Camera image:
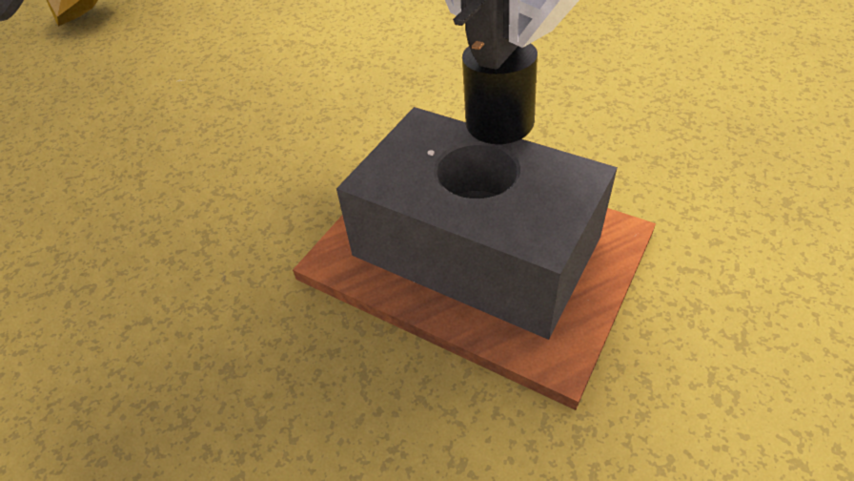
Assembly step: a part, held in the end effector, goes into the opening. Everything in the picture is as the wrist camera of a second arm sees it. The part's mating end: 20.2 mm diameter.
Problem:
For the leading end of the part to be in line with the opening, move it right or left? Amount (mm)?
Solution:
left, 6.3 mm
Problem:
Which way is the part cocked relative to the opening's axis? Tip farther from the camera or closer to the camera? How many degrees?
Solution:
closer, 2 degrees
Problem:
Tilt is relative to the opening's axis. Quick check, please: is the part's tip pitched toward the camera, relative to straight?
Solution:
Yes
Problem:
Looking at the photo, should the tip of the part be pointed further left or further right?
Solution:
It should be pointed further left.
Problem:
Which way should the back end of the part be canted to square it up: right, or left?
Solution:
It should be canted right.
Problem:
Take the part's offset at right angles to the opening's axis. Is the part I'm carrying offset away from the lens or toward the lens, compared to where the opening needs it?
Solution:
It's offset away from the lens.
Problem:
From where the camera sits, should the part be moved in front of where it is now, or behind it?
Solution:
in front
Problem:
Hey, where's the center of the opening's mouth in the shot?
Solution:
(476, 168)
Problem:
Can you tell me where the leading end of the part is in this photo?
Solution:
(499, 124)
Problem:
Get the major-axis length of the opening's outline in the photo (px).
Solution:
80 px
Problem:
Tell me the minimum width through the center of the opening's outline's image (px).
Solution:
53 px
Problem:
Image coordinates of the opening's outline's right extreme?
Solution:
(517, 168)
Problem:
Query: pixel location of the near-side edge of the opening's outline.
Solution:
(475, 196)
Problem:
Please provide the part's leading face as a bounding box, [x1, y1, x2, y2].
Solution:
[467, 106, 532, 144]
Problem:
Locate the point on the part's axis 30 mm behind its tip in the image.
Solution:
(499, 28)
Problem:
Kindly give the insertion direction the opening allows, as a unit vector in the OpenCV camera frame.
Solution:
[0.06, 0.67, 0.74]
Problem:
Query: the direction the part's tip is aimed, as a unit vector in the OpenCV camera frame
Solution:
[0.09, 0.69, 0.71]
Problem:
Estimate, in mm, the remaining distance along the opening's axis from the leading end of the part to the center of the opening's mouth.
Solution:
4.3 mm
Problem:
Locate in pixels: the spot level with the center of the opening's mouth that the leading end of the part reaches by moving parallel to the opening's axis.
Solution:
(499, 136)
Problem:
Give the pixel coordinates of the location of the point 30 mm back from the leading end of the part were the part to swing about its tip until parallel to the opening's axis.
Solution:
(503, 30)
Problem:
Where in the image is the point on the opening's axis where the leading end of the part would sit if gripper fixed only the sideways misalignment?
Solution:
(477, 156)
